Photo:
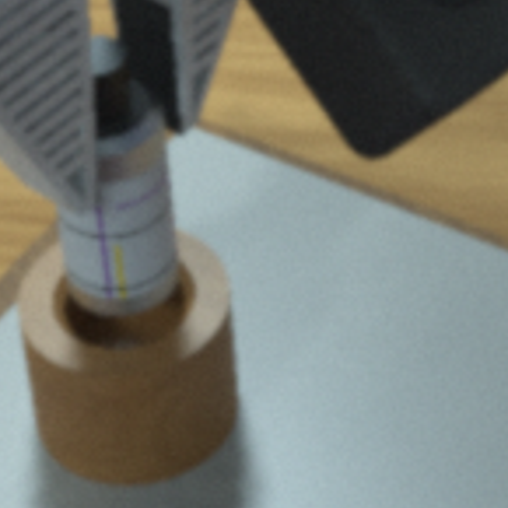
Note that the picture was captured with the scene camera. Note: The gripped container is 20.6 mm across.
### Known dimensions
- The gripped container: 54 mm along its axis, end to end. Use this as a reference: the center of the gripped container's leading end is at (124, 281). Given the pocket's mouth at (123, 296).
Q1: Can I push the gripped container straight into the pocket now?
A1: Yes. It's lined up and straight, so push it straight in.

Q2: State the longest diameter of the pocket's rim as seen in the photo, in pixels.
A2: 123

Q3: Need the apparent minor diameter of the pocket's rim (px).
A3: 88

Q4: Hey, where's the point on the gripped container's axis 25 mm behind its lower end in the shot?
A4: (111, 181)

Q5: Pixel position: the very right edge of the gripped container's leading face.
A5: (169, 275)

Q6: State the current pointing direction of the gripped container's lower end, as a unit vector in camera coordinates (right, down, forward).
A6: [0.04, 0.80, 0.60]

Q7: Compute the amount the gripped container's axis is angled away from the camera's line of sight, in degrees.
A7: 45

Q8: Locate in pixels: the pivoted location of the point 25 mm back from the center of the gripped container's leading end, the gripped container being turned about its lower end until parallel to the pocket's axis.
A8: (112, 181)

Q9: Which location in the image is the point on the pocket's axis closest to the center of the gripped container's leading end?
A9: (122, 280)

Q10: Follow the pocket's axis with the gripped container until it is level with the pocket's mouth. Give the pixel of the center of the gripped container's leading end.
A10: (125, 297)
